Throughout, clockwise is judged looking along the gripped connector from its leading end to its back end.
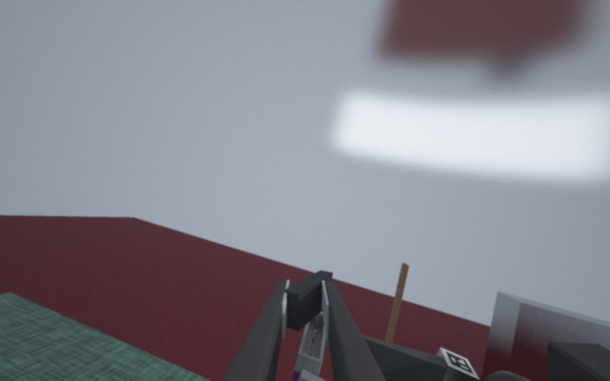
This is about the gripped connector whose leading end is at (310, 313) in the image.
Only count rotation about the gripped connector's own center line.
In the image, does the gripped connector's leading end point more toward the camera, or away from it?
Away
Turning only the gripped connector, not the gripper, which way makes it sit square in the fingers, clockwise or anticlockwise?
Clockwise
